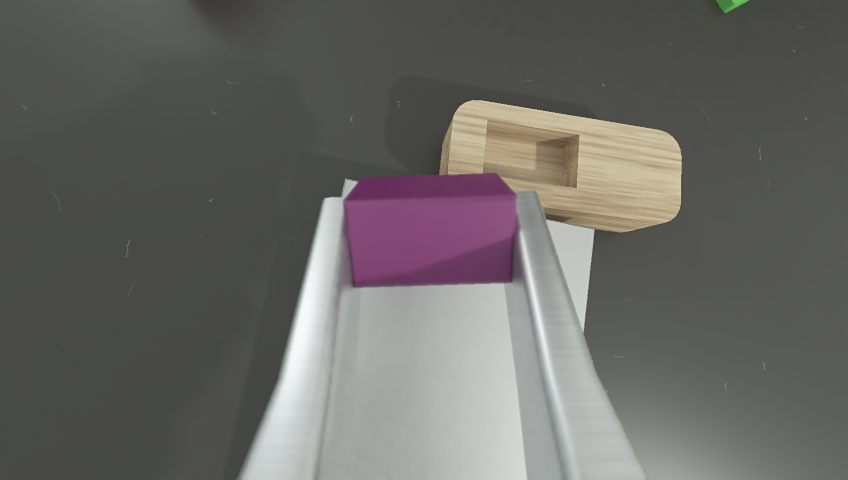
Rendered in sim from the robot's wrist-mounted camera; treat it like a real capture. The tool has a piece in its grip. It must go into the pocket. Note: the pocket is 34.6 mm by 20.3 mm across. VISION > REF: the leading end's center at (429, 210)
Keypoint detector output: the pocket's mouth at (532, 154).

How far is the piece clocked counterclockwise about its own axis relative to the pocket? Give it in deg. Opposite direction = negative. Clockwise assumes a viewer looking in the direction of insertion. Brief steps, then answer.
Across its leading end, its midline runs from (368, 213) to (491, 208)
Matched to the pocket, that would run from (368, 202) to (490, 219)
So it's rolled about 10° counterclockwise
=> 10
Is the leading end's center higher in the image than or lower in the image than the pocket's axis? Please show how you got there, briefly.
Leading end at (429, 210), pocket at (532, 154)
Gap along the axis ≈ 30.8 mm
Pushed straight in, it lands at (417, 230)
Its miss has a component of 79.8 px down in the image
Scale that way ≈ 2.82 px/mm
Offset = 79.8 / 2.82 = 28.3 mm
=> lower
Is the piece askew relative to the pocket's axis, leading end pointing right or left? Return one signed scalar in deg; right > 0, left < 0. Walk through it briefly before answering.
Leading end at (429, 210)
20 mm back along its center line: (430, 238)
If it were straight, that would be at (442, 189)
The difference has a component of 10.5 px left
At about 4.91 px/mm, that's 10.5 / 4.91 = 2.1 mm
Its tail end leans asin(2.1 / 20) = 6° that way, so its leading end points right
=> 6
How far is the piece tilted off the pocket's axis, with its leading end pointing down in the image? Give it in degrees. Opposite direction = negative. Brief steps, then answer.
Leading end at (429, 210)
20 mm back along its center line: (430, 238)
If it were straight, that would be at (442, 189)
The difference has a component of 46.6 px down in the image
At about 4.87 px/mm, that's 46.6 / 4.87 = 9.6 mm
Its tail end leans asin(9.6 / 20) = 29° that way, so its leading end points up in the image
=> -29
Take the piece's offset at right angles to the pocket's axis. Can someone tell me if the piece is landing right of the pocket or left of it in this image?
It's landing left of it.
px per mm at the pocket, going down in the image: 2.7
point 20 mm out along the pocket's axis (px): (558, 130)
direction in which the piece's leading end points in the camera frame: [0.00, -0.36, 0.93]
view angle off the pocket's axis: 30 deg
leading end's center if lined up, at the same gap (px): (576, 113)
